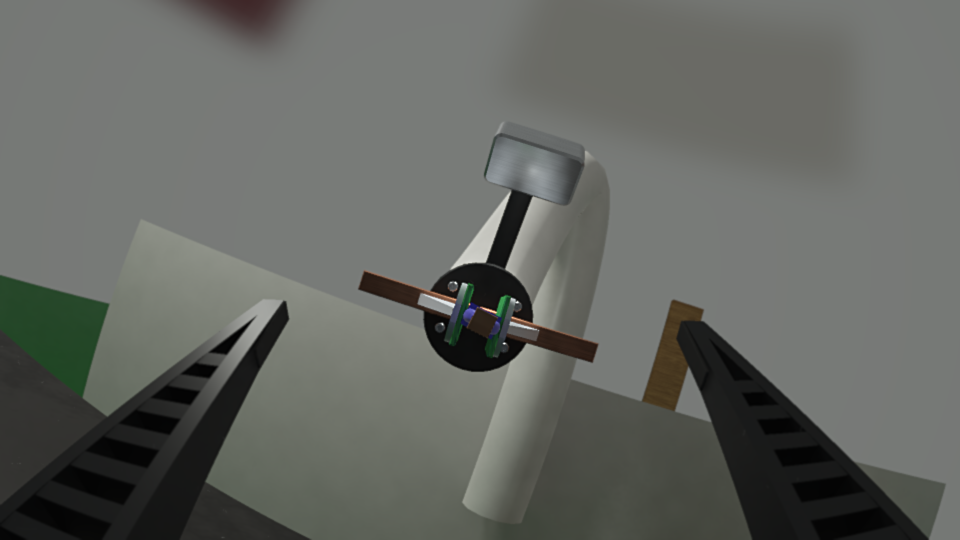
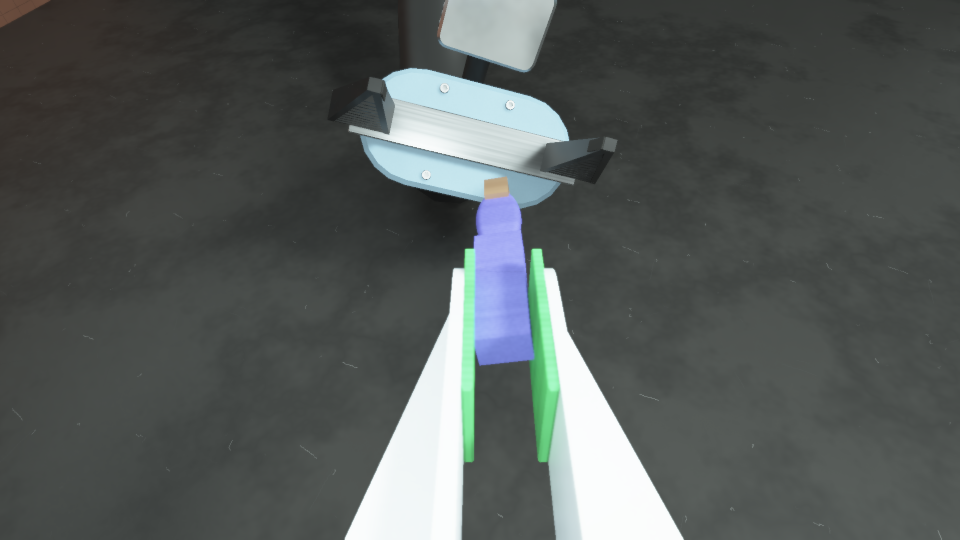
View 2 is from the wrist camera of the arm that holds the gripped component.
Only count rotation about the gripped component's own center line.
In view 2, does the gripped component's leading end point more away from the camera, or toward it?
Away

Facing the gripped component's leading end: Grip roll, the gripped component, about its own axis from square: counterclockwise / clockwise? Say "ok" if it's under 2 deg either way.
Clockwise
